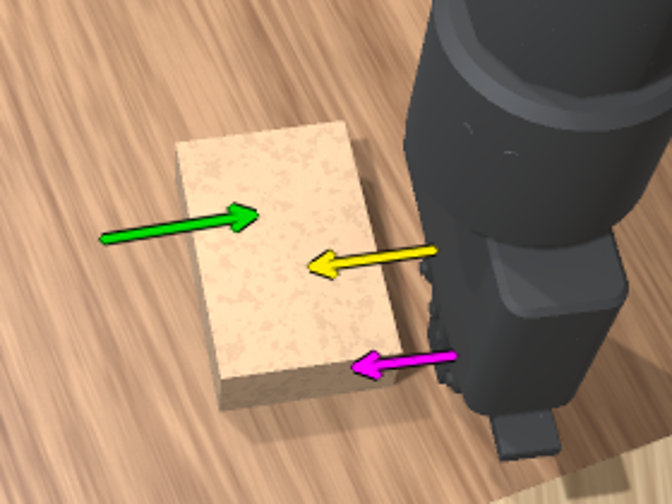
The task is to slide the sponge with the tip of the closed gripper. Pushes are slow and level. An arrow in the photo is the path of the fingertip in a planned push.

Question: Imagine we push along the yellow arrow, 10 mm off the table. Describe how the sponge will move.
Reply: It slides along with almost no turn.
